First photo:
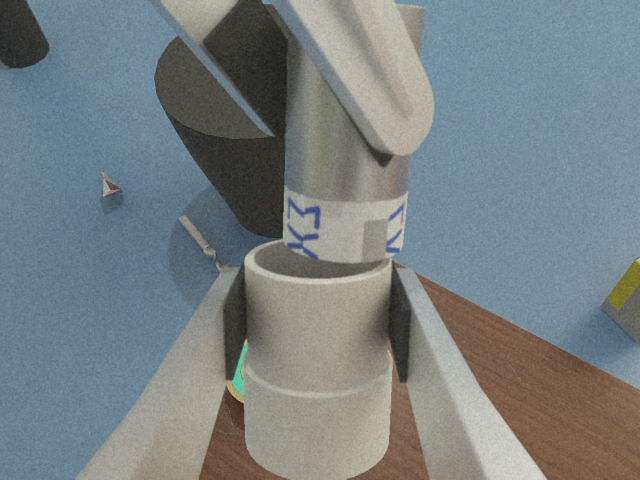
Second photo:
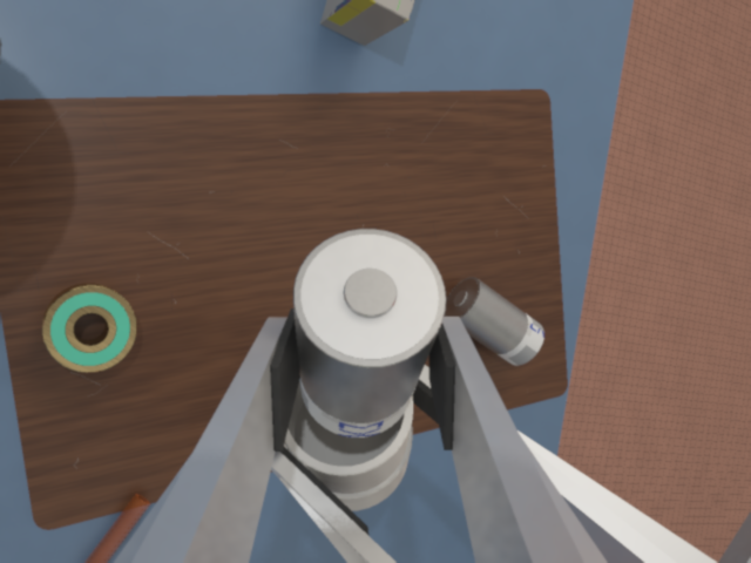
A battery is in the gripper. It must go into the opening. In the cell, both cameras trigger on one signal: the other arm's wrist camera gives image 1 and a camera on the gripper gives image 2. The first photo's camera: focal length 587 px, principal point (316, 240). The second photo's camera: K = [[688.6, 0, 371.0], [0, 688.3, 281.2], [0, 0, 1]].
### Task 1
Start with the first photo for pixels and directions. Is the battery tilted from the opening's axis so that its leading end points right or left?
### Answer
Left
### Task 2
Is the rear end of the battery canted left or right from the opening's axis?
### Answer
Right
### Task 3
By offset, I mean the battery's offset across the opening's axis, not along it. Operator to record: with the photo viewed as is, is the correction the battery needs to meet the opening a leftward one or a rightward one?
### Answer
Leftward
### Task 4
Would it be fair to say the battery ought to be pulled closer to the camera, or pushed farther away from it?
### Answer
pulled
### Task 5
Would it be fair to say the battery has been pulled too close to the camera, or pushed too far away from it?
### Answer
pushed
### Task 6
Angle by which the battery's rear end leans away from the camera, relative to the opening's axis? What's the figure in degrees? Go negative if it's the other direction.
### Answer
-3
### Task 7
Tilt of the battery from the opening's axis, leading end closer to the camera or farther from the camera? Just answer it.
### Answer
Farther
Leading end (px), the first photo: (342, 241)
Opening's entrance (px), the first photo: (318, 256)
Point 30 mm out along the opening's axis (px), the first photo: (318, 147)
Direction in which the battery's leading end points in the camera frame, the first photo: [-0.04, 0.94, 0.34]
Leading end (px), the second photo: (356, 382)
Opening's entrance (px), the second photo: (344, 405)
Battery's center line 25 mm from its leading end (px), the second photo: (361, 352)
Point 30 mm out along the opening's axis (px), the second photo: (340, 371)
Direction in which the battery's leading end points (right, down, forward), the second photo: [-0.07, 0.44, 0.89]
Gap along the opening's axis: 4 mm
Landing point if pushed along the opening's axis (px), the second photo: (357, 386)
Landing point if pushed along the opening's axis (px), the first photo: (342, 255)
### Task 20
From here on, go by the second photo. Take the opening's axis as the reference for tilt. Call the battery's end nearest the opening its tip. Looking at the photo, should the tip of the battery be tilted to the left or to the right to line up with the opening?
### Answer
To the right.
